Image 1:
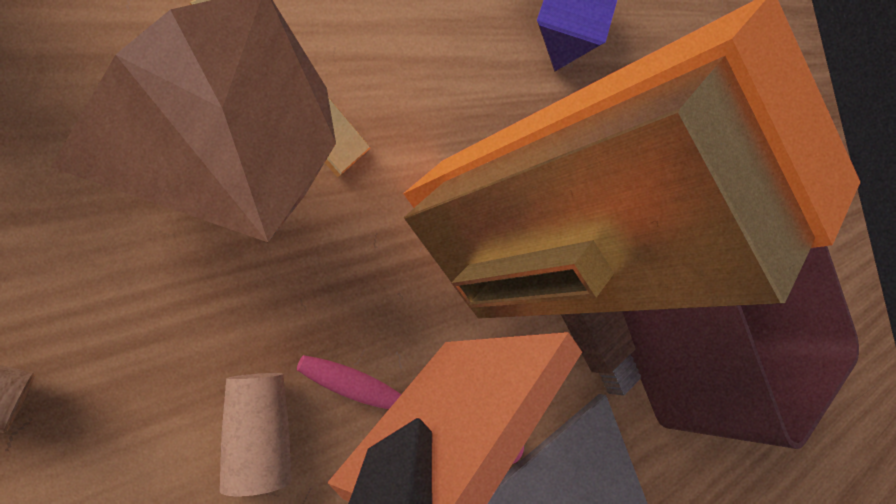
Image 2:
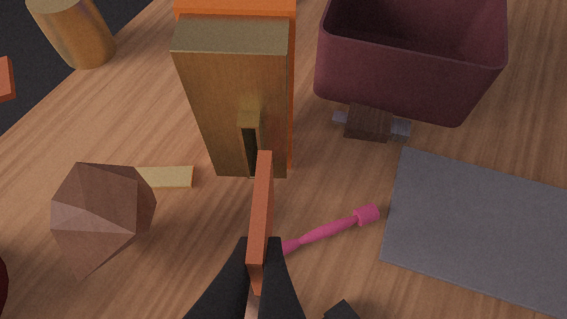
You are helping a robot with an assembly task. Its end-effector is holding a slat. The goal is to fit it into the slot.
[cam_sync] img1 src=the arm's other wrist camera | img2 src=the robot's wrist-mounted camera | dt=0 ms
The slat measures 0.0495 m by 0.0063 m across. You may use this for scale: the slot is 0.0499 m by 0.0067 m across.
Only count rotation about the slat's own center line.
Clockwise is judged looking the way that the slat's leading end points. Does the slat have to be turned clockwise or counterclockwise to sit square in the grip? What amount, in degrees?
0 degrees
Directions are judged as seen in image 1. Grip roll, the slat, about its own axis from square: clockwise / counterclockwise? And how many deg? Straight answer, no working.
0 degrees
